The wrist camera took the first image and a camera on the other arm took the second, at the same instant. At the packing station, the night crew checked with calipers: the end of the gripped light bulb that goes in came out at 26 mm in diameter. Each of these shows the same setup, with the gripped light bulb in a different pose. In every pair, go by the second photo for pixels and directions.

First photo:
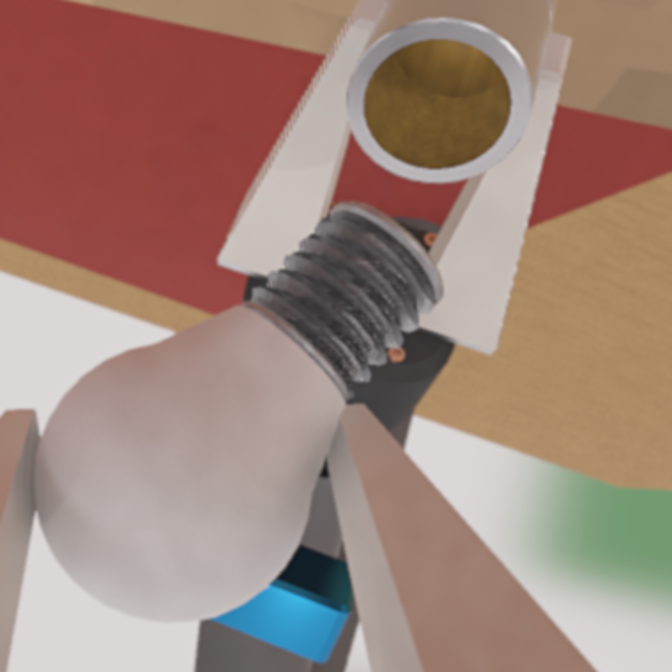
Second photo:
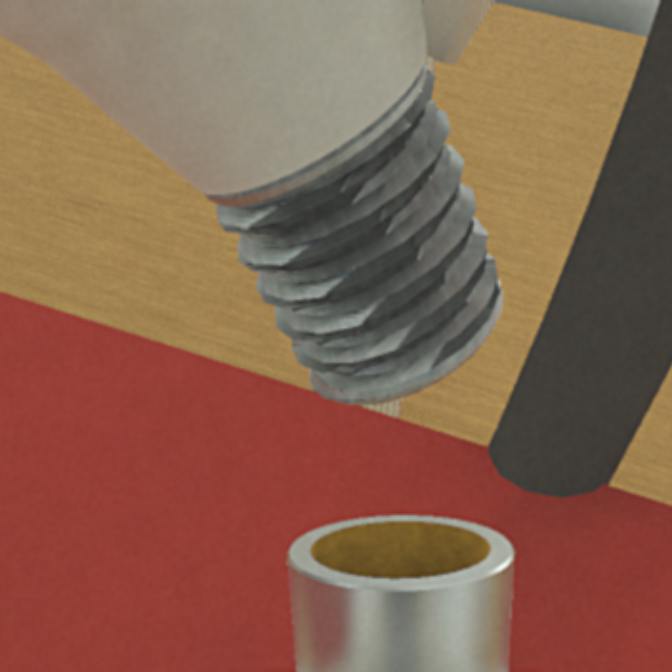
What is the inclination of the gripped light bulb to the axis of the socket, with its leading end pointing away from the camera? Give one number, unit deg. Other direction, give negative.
26
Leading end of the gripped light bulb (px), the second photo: [406, 337]

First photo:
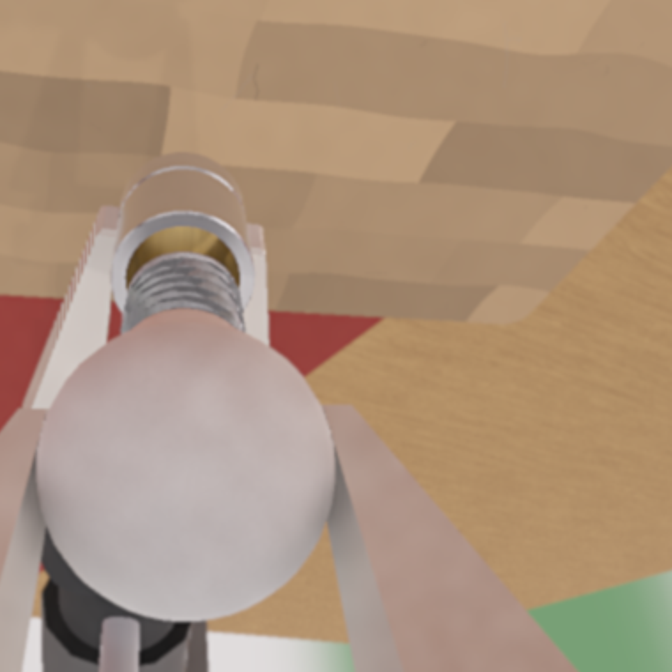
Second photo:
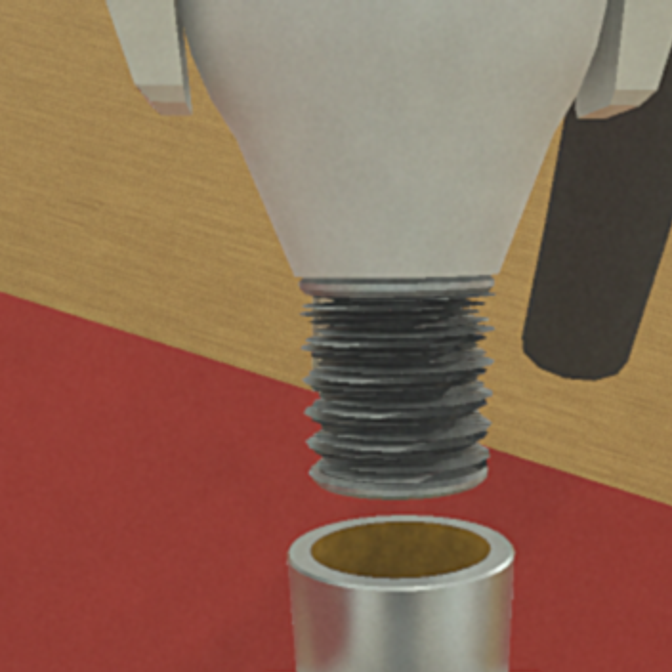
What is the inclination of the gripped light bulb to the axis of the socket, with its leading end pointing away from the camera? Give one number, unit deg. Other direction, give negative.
0
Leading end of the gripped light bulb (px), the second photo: [399, 477]
